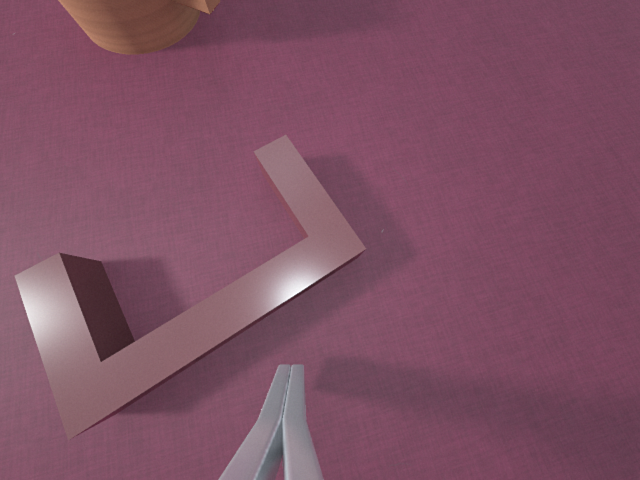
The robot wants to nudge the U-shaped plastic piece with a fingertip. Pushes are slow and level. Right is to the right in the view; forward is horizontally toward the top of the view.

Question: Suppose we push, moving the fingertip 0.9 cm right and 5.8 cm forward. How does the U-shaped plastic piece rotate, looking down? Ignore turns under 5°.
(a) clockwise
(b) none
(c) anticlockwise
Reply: c

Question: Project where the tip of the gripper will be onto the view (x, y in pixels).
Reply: [313, 245]
